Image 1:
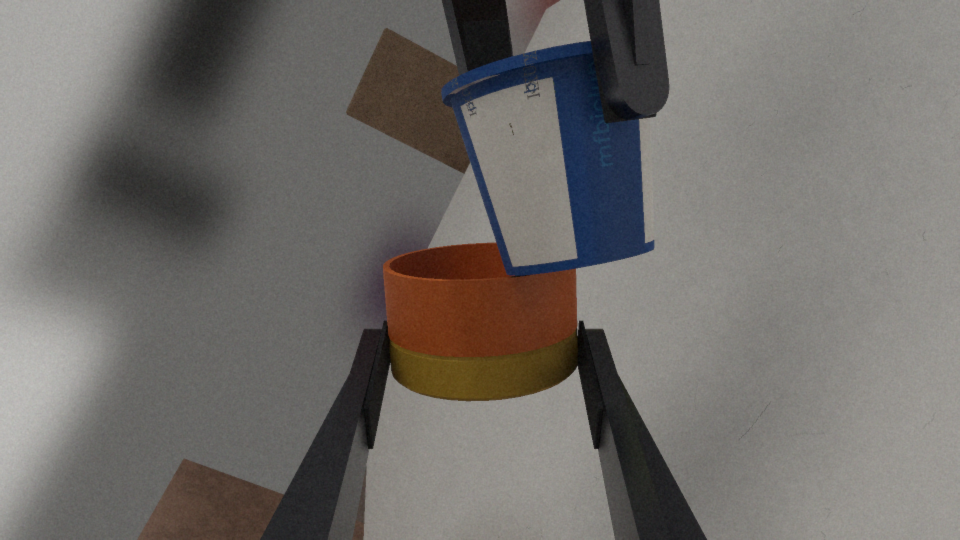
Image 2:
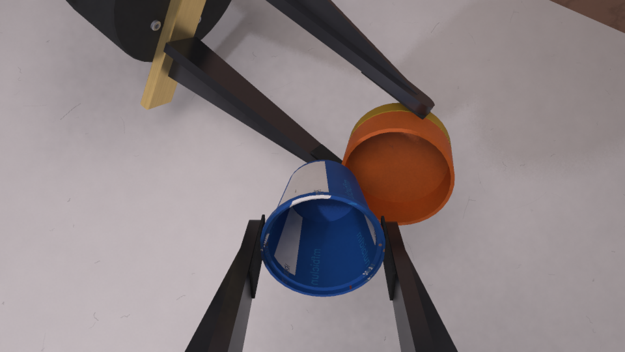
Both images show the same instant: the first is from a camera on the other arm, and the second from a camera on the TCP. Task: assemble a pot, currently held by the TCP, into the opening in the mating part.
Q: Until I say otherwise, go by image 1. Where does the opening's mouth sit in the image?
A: (479, 259)

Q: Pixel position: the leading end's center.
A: (579, 260)

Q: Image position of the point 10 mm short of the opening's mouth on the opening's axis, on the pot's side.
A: (477, 216)

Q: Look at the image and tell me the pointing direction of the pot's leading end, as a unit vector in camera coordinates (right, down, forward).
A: [0.18, 0.98, 0.08]

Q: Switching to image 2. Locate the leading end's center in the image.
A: (323, 192)

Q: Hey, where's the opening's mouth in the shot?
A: (395, 179)

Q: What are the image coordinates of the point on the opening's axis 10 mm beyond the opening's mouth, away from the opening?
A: (394, 193)

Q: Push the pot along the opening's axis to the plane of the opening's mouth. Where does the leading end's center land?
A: (324, 188)

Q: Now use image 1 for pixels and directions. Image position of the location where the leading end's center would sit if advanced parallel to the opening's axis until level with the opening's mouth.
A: (579, 274)

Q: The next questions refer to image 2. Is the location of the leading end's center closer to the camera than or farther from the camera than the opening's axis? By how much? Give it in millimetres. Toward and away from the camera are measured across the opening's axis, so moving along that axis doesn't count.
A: farther, 11 mm

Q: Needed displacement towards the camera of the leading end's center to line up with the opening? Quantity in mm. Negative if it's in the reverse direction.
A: 11

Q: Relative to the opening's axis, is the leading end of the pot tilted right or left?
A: left

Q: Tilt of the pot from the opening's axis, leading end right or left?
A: left

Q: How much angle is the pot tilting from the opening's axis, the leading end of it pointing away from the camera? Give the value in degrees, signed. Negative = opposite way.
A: 5

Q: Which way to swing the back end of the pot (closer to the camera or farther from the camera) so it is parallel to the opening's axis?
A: farther

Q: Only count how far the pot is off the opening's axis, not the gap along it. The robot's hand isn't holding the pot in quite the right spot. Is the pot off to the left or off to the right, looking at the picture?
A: It's off to the left.

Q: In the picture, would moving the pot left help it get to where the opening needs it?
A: No
